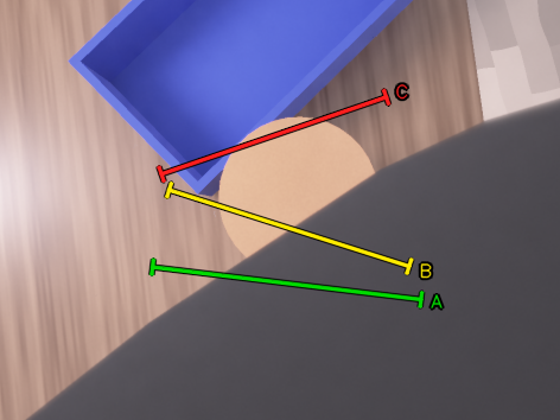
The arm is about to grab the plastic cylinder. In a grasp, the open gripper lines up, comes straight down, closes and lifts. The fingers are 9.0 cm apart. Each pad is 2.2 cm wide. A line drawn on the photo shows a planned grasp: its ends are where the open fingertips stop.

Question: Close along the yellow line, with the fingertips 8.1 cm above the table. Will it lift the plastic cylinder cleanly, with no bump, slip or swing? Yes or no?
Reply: Yes
